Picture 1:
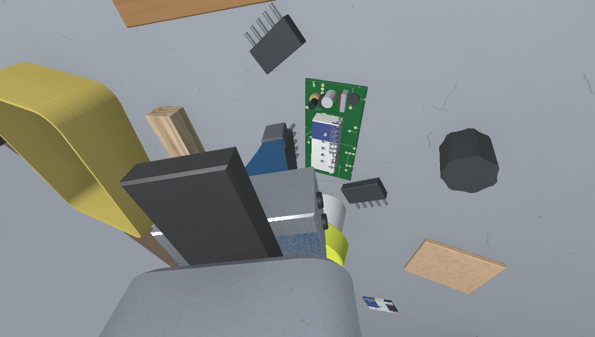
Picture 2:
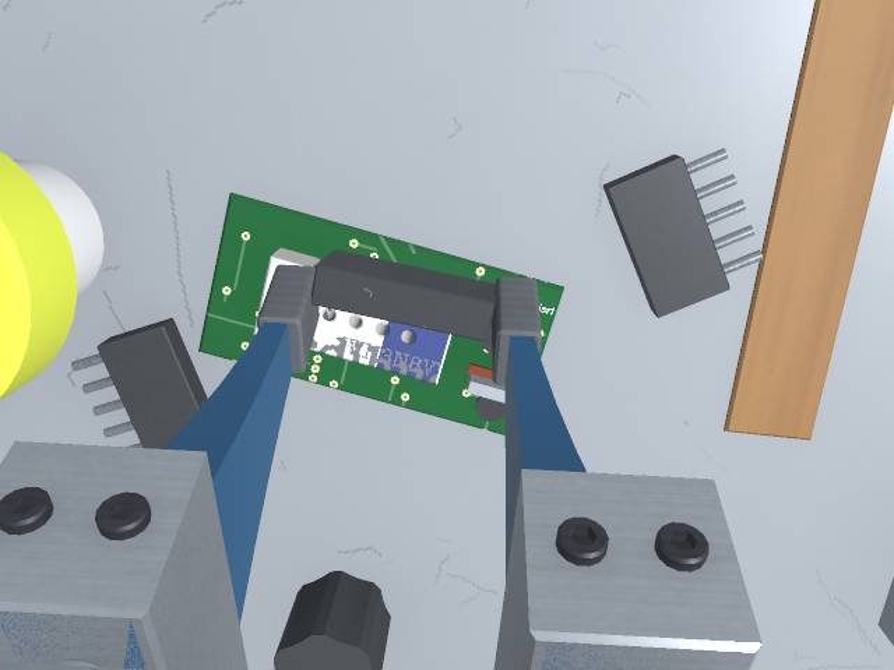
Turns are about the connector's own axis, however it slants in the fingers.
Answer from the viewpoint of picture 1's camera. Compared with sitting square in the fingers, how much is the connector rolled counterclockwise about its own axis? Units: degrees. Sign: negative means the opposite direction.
-9
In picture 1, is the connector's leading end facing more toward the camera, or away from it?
Away
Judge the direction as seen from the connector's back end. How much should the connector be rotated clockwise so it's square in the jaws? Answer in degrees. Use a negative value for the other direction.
-9
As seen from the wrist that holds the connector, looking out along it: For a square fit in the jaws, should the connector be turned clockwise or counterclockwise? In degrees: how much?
Counterclockwise, 9°
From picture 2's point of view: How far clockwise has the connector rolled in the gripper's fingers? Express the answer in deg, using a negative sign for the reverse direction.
+9
